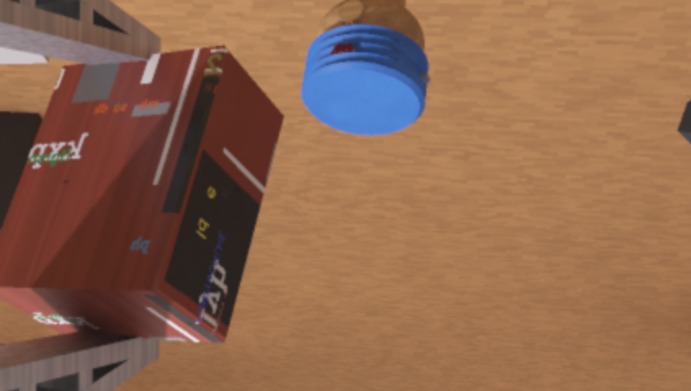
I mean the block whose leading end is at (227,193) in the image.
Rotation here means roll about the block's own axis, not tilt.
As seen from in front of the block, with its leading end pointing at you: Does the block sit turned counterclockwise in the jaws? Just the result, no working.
No

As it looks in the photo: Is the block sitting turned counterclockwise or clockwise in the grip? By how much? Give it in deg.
28° clockwise
